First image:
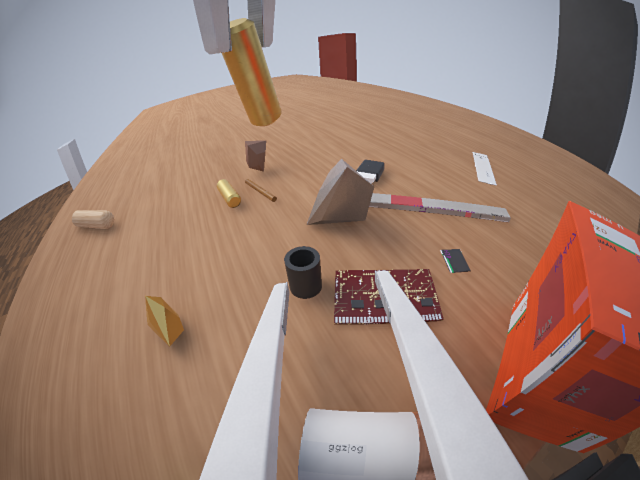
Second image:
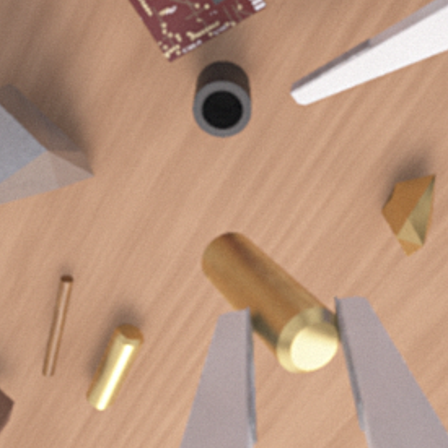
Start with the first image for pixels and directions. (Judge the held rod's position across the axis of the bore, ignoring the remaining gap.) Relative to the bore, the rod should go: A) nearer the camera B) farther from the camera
A

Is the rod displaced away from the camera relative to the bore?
Yes

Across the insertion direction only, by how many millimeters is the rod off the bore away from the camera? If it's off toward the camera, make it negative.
+4.8 mm

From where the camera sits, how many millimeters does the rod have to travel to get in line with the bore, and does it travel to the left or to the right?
7.6 mm, to the right

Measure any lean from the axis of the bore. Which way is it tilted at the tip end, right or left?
right

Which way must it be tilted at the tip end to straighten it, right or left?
left

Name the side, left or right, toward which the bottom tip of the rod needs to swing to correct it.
left

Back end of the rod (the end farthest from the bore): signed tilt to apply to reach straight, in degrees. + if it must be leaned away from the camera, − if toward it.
23°

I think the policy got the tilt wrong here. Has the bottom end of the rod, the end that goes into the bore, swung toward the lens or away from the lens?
away

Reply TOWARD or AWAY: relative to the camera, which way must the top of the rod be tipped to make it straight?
AWAY
